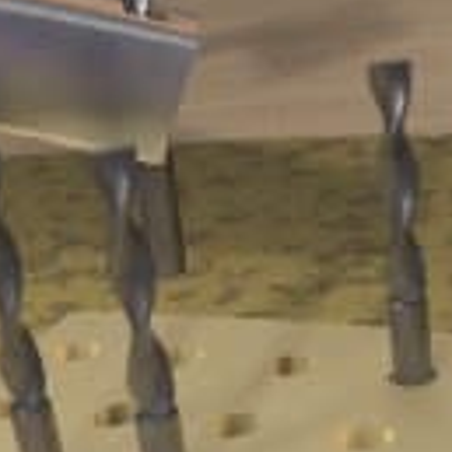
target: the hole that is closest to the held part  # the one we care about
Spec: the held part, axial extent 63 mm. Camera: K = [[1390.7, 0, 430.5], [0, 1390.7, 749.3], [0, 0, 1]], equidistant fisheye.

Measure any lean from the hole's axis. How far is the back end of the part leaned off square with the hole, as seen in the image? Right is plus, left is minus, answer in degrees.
2°
